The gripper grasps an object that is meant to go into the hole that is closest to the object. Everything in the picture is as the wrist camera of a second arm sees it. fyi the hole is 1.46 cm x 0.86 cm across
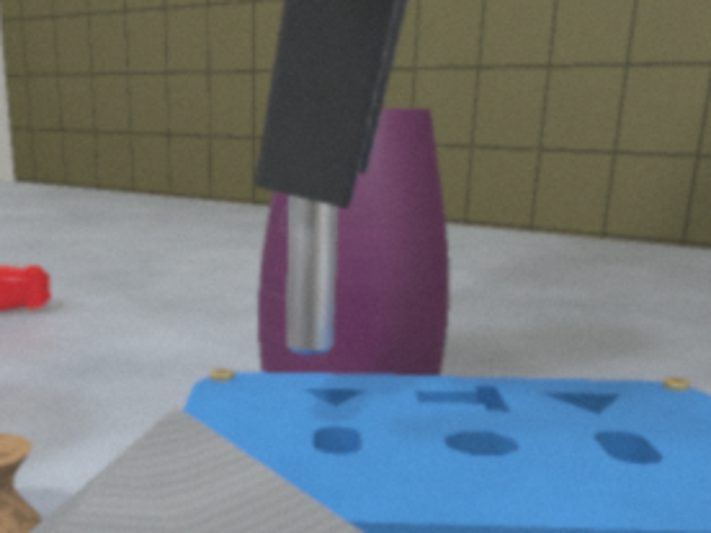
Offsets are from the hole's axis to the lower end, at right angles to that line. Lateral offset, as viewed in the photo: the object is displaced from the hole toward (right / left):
Left

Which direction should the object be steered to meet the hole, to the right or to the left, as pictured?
It should be steered to the right.
